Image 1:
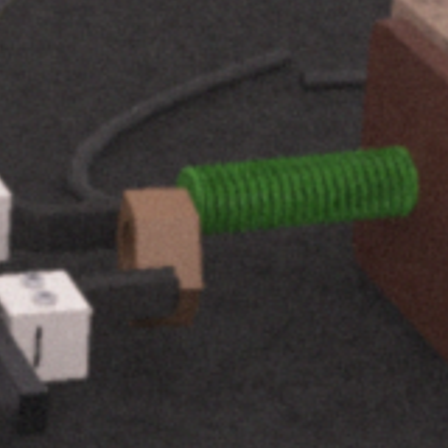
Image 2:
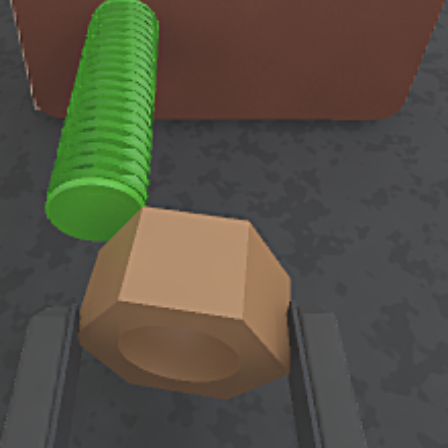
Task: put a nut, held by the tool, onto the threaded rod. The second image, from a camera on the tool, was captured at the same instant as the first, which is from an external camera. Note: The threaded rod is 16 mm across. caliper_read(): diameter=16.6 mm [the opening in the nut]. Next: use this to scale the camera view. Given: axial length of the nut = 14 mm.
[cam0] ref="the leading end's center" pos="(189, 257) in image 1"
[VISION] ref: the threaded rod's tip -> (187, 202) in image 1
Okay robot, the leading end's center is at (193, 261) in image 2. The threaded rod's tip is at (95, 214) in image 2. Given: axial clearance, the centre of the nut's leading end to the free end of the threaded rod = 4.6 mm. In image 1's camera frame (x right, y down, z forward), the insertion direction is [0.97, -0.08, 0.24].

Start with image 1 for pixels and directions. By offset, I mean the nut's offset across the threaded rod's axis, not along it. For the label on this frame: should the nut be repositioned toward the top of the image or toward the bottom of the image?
Top
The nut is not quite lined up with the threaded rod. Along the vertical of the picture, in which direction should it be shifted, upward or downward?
Upward
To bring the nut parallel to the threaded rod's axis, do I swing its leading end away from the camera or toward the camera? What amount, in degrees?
Away, 9°
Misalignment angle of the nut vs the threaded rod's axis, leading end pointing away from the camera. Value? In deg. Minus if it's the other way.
-9
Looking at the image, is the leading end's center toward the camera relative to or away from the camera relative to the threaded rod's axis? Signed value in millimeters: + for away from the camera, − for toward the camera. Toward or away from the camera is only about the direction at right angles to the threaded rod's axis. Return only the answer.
-10.8
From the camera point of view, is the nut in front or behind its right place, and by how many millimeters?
In front, 10.8 mm
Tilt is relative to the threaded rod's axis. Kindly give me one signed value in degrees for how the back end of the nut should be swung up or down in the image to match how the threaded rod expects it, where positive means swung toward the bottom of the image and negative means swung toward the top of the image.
+4°
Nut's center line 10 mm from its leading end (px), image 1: (144, 258)
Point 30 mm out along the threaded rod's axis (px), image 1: (57, 215)
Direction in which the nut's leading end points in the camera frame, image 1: [1.00, -0.02, 0.09]
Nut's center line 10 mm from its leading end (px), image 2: (183, 328)
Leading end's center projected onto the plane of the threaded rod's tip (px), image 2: (193, 235)
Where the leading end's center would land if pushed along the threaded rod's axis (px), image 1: (210, 255)
